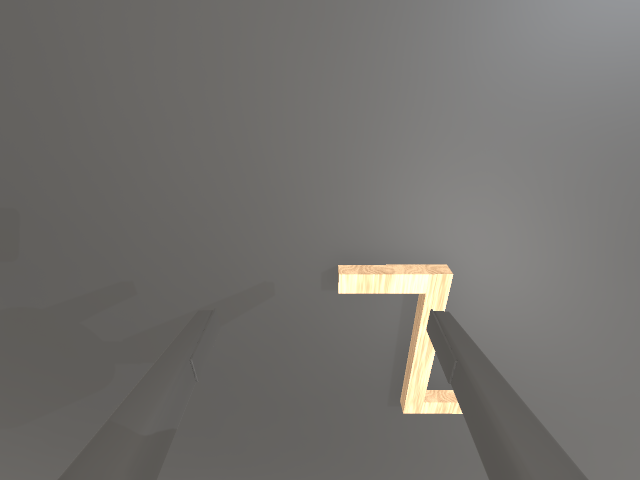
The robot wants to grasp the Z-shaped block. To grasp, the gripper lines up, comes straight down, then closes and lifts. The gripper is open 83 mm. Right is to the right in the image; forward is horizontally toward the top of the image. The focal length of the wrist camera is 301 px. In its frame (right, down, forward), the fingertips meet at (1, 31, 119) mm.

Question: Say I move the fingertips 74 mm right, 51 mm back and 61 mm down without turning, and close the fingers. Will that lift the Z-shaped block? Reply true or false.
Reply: false
